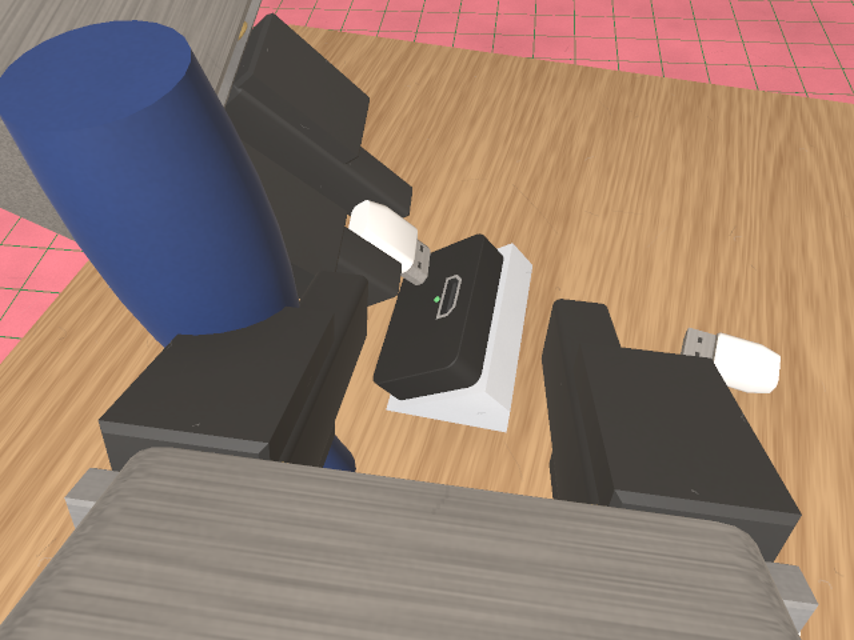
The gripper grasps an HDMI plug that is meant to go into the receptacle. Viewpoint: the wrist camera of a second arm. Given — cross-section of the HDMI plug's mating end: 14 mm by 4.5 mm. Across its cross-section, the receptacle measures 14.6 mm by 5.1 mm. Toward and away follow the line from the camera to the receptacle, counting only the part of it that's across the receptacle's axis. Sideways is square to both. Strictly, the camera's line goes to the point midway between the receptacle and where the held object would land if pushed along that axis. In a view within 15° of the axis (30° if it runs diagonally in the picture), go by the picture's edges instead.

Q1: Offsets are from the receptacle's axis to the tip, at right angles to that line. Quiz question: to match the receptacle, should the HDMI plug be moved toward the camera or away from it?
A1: Toward it
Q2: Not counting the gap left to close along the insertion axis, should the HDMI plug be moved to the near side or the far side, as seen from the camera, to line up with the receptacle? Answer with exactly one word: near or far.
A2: near
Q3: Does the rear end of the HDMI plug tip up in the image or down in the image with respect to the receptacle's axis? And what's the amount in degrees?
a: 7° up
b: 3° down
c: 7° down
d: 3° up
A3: c
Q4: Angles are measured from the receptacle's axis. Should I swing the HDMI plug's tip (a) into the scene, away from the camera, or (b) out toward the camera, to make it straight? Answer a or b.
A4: b
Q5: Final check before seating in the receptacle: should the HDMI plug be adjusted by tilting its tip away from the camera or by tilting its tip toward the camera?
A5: It should be adjusted by tilting its tip 8° toward the camera.
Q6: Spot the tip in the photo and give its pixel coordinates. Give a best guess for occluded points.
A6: (424, 265)
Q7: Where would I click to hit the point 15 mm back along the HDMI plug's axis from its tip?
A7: (391, 242)
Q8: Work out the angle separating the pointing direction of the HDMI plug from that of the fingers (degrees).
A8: 0°
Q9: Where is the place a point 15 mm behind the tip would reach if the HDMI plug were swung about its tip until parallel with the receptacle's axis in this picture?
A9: (392, 235)
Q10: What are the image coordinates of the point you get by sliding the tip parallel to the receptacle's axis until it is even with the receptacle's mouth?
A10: (444, 283)
